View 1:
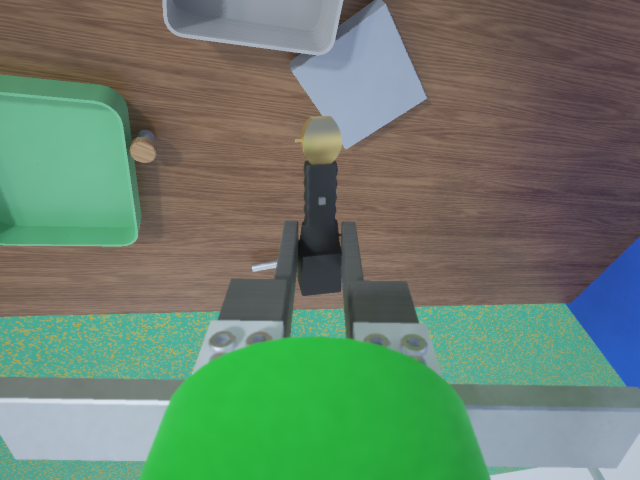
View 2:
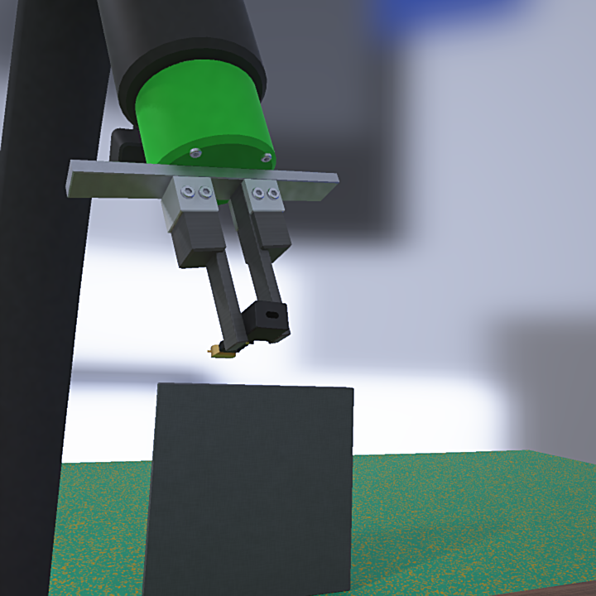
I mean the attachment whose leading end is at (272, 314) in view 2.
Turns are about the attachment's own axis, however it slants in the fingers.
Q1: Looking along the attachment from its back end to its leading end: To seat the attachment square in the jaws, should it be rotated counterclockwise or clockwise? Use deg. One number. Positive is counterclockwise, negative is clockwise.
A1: -12
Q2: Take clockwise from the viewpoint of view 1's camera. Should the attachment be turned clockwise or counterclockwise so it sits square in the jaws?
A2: Clockwise
